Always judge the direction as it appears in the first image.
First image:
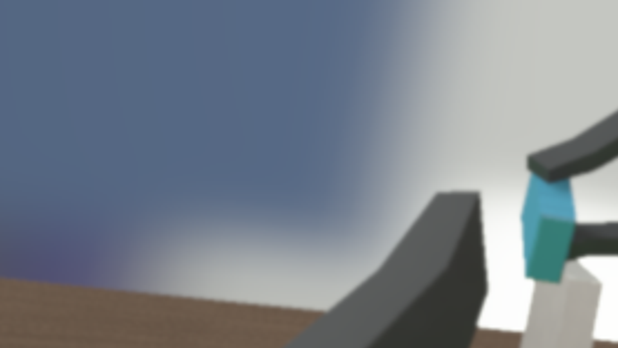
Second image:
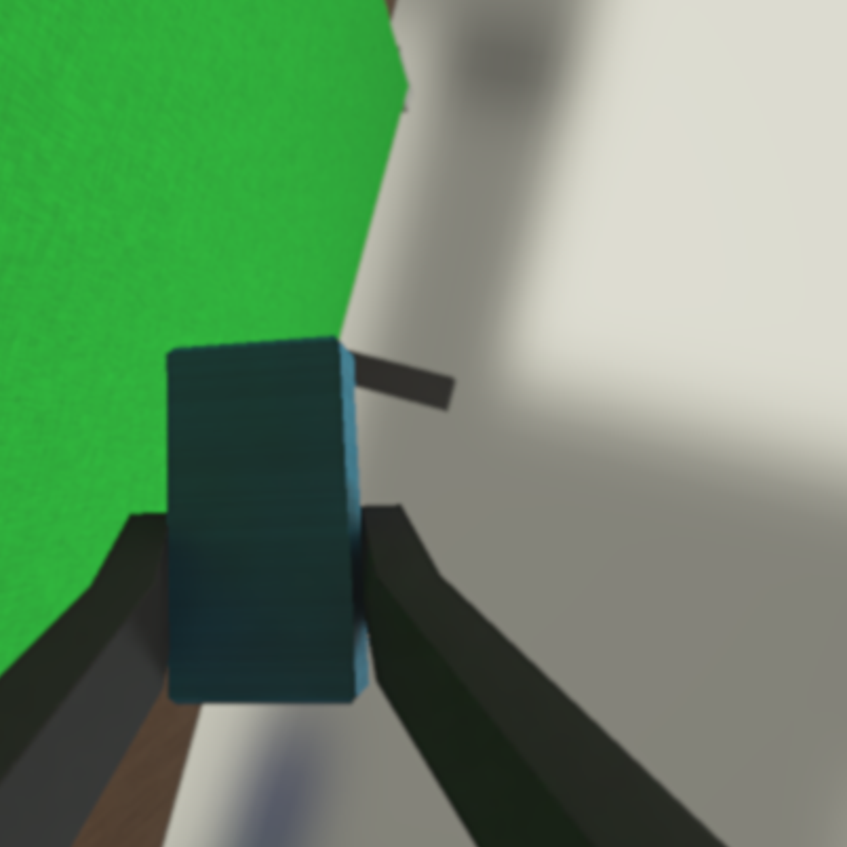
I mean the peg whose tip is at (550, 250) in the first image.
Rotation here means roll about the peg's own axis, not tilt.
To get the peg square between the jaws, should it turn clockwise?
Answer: No
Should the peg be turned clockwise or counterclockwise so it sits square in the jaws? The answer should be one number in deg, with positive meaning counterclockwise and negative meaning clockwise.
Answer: 12
